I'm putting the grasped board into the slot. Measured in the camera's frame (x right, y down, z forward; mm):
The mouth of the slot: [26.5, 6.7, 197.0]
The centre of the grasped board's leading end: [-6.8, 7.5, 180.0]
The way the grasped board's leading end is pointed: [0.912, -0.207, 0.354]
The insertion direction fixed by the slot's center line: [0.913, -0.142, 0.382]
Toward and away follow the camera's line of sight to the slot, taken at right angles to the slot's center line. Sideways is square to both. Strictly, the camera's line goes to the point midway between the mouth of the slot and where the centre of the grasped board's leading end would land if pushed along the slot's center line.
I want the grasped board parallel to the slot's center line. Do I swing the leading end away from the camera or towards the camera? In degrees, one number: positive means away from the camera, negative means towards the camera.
+2
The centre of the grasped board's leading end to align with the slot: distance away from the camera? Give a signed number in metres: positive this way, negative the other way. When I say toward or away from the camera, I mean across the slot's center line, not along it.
+0.0033
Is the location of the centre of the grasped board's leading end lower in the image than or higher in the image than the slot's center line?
Higher
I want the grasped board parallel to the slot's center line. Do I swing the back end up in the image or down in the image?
Up
